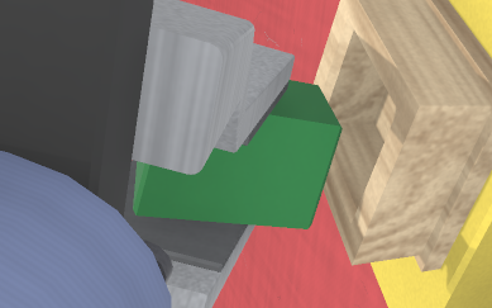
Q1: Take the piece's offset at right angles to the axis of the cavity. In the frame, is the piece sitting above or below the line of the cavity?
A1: Below
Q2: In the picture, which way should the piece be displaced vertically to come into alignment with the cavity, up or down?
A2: Up
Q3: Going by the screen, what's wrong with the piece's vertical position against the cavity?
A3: It's low
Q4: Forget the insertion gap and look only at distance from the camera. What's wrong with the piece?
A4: Too far from the camera.
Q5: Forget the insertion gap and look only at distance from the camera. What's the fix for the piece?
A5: Move it toward the camera.
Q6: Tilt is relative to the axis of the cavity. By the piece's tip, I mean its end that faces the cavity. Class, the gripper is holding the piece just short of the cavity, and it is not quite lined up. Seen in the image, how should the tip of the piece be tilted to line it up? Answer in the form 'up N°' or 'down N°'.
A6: up 10°
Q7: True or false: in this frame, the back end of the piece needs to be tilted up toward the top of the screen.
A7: False
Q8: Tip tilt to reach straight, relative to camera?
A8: 5° away from the camera.
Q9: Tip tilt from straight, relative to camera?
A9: 5° toward the camera.
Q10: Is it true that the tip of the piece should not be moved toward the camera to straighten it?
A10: Yes
